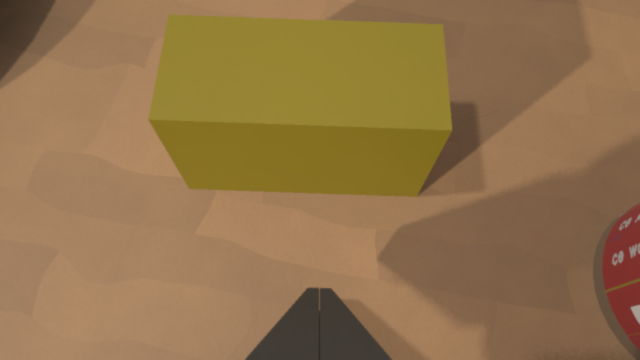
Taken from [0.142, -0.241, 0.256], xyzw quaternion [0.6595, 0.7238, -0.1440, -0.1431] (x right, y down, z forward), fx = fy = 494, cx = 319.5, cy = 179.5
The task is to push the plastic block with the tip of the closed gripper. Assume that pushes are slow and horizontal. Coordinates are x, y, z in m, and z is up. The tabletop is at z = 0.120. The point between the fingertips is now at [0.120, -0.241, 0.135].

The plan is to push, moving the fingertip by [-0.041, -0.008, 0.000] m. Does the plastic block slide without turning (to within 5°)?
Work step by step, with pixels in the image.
The push goes from [319, 295] to [304, 142].
In the image, it goes mostly up.
The center of mass is at [304, 114]. Projected to the push's height, it's at [304, 124].
The push's line passes through the center of mass.
Pushing up, through the center of mass, slides it with almost no turn.
Answer: Yes

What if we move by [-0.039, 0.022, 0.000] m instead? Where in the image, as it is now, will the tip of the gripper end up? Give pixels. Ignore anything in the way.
[411, 159]

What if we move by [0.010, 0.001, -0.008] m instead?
[319, 343]

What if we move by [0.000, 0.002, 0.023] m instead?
[332, 275]

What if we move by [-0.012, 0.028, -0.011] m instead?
[422, 266]
